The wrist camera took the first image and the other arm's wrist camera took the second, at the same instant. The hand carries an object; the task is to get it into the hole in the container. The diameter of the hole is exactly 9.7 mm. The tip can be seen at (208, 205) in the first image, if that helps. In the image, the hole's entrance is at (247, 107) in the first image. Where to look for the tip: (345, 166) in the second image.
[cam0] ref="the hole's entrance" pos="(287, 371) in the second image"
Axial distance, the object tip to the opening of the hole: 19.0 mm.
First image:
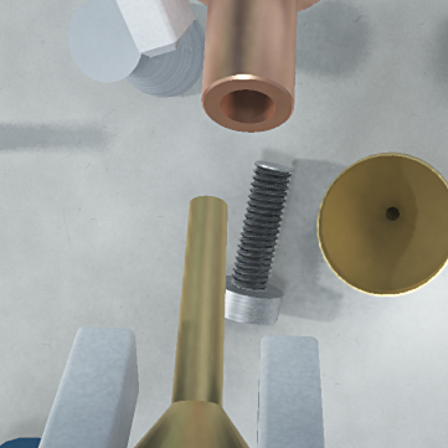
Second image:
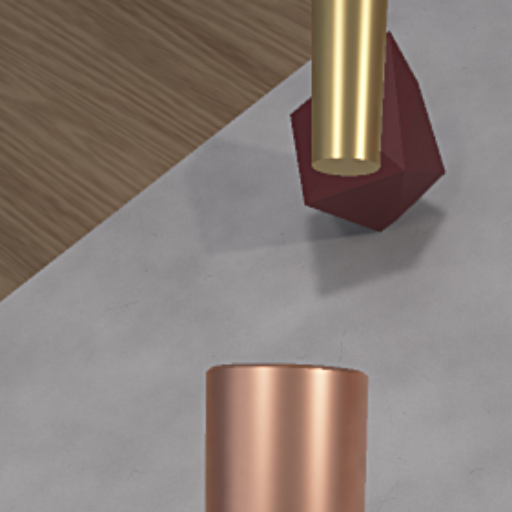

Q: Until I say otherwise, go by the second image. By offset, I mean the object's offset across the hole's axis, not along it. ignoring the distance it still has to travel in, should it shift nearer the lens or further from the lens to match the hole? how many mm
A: further from the lens, 3 mm
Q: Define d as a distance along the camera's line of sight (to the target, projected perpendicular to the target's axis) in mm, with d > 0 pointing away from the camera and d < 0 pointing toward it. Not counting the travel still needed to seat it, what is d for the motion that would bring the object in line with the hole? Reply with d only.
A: 3
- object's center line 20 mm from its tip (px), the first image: (201, 317)
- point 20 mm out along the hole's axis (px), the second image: (291, 161)
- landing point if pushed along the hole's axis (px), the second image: (340, 370)
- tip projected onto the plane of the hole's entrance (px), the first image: (214, 106)
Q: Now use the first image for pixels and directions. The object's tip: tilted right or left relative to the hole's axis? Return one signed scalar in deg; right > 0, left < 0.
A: 0
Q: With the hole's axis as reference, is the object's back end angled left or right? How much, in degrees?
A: 0°
